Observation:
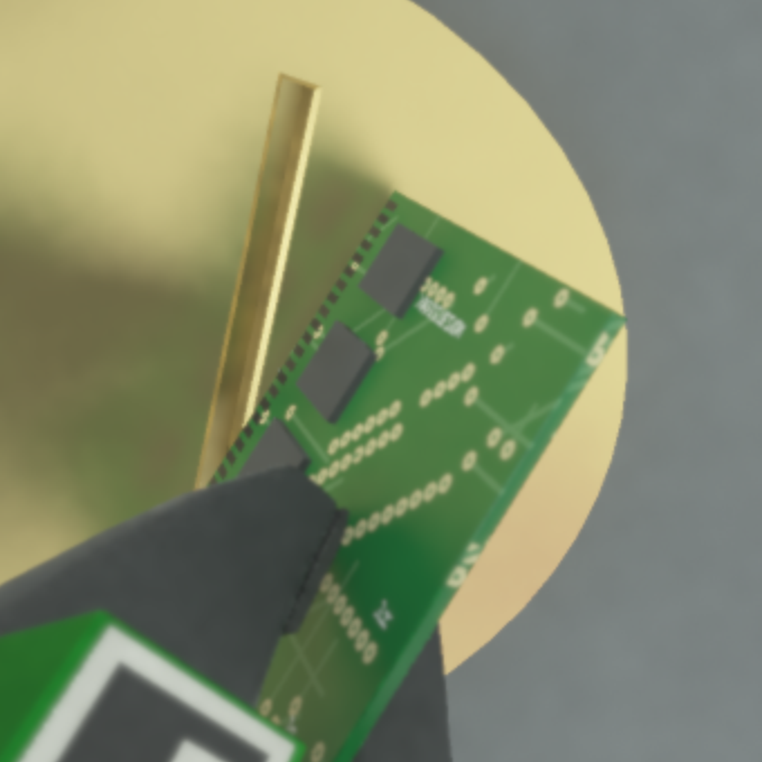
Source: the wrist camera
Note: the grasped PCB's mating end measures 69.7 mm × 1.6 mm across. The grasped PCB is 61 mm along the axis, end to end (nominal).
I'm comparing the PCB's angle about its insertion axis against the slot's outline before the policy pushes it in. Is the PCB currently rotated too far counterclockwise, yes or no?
No.
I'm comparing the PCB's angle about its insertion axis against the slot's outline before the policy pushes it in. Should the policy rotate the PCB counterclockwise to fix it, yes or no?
Yes.
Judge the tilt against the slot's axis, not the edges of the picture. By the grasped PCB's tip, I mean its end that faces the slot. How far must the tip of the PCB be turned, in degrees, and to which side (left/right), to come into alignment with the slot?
2 degrees, right
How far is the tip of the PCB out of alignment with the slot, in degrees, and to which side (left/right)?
2 degrees, left
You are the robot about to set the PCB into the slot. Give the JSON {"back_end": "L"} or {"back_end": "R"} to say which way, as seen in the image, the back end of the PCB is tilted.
{"back_end": "R"}
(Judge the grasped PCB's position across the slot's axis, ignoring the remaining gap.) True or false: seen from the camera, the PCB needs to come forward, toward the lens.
True
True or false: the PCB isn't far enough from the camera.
False
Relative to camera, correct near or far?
Near
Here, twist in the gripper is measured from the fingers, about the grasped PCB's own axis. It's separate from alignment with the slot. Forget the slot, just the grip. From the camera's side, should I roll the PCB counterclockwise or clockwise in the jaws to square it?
clockwise
